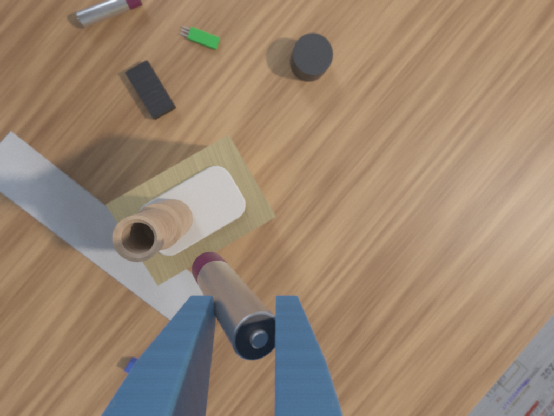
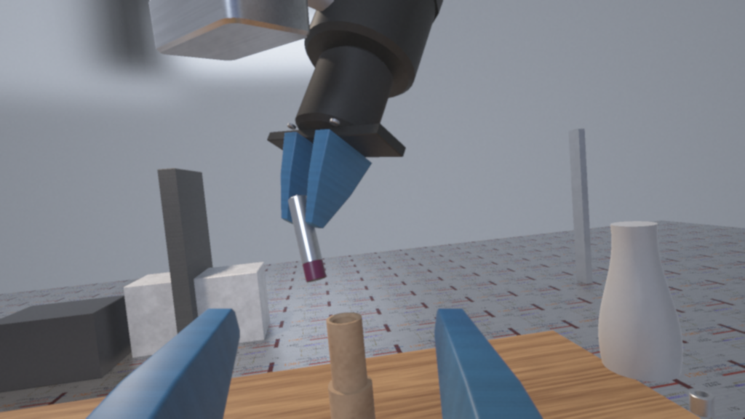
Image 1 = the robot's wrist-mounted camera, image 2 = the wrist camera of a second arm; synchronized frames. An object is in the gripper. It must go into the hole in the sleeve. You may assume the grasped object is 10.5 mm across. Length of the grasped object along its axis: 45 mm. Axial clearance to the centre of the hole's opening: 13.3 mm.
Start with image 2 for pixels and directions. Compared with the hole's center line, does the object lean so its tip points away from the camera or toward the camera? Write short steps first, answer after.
If it were straight, the object would be seen about 77° from end-on
It's seen about 94° from end-on
Its tail end leans 94 - 77 = 17° away from the camera, so its tip points toward the camera
=> Toward
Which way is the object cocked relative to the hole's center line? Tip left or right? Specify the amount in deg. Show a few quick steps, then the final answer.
Tip at [316, 280]
30 mm back along its center line: [303, 223]
If it were straight, that would be at [310, 220]
The difference has a component of 8.0 px left
At about 1.99 px/mm, that's 8.0 / 1.99 = 4.0 mm
Its tail end leans asin(4.0 / 30) = 8° that way, so its tip points right
=> Right, 8 deg
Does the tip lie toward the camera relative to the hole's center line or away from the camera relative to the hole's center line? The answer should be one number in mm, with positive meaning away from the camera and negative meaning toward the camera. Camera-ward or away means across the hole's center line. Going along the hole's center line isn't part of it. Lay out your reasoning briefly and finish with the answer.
Image 2: tip at [316, 280], hole at [344, 318]
Image 1: tip at [208, 267], hole at [136, 238]
Let g be the gap along the axis, d the offset away from image 2's camera, and s the offset to the right in image 2
s ≈ -11.2 mm
In image 2 it looks 20.0 mm out along the axis: 0.95 g + 0.32 d + 0.01 s = 20.0
In image 1 it looks 18.7 mm across the axis (down is positive): 0.94 d + 0.33 s = 18.7
Solving: g = 13.1 mm, d = 23.8 mm
=> 23.8
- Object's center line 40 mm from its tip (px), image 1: [251, 327]
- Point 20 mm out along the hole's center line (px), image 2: [339, 274]
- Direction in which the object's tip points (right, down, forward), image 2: [0.25, 0.94, -0.21]
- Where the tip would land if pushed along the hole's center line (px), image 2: [319, 305]
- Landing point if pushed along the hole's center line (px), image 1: [211, 258]
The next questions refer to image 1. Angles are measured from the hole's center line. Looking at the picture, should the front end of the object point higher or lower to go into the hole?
lower
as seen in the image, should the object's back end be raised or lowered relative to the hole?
it should be raised.
